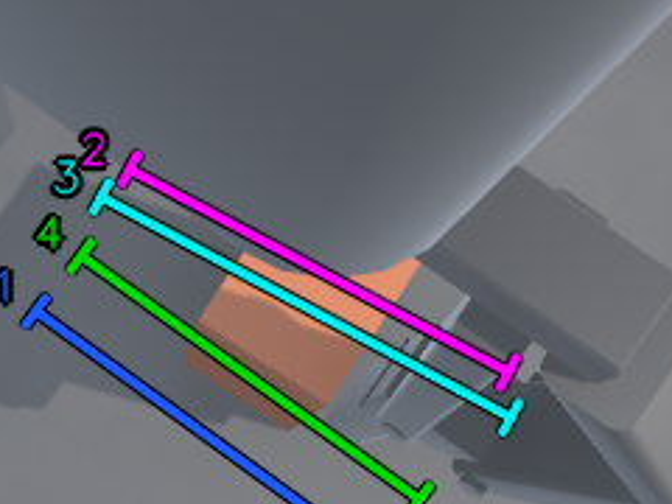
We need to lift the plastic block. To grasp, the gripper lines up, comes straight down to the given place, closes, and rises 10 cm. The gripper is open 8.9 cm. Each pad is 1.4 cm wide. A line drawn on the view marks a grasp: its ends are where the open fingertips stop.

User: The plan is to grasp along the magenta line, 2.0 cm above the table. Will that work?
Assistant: Yes
